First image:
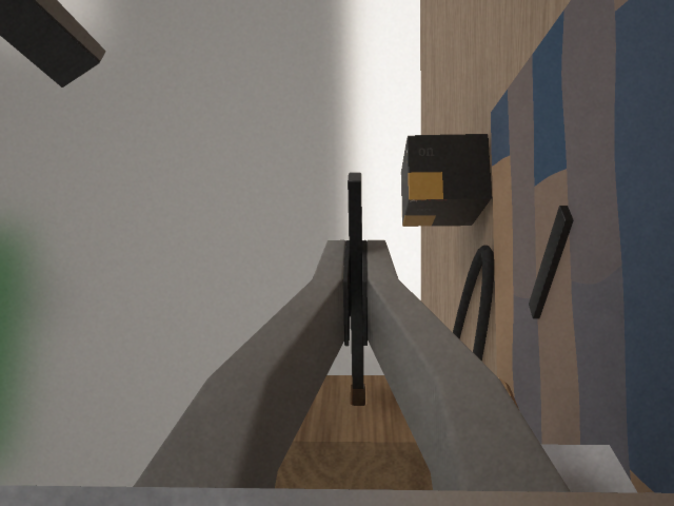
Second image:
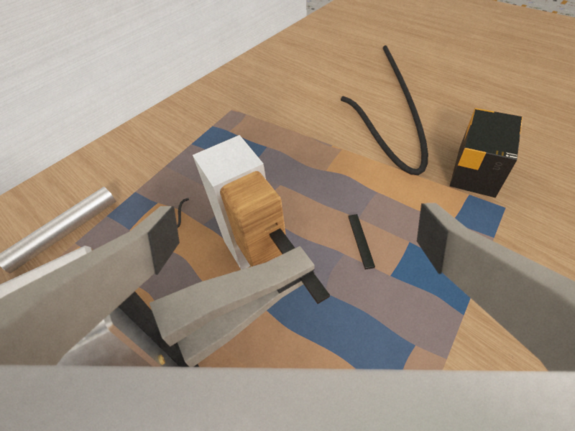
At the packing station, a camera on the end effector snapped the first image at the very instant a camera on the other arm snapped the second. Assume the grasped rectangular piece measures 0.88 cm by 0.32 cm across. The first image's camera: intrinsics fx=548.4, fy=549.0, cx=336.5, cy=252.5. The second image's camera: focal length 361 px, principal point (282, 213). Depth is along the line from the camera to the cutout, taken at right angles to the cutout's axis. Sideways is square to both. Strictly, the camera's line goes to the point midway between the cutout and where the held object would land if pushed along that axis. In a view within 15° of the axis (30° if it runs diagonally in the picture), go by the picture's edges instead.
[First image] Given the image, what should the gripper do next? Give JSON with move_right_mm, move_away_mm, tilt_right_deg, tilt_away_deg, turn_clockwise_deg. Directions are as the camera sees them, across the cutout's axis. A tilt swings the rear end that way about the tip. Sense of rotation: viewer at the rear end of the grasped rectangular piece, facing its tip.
{"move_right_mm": 0.0, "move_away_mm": 0.1, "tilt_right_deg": 0, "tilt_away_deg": 0, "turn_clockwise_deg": 0}
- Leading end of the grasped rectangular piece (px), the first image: (358, 380)
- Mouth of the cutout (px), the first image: (358, 394)
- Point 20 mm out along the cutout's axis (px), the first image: (357, 332)
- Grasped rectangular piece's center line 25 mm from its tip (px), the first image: (356, 299)
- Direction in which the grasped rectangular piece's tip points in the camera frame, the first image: [0.03, 0.93, 0.37]
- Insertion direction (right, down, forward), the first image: [0.03, 0.93, 0.37]
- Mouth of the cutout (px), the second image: (271, 227)
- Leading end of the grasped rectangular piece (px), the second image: (274, 232)
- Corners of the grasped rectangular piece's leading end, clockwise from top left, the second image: (268, 233), (280, 227), (280, 230), (269, 236)
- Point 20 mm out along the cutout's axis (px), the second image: (286, 247)
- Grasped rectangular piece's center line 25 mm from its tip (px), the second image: (294, 258)
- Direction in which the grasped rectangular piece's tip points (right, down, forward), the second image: [-0.50, -0.65, 0.57]
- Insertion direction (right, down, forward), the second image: [-0.50, -0.65, 0.57]
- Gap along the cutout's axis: 0.5 cm
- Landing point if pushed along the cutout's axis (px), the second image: (271, 227)
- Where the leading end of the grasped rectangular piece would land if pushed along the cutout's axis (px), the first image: (358, 394)
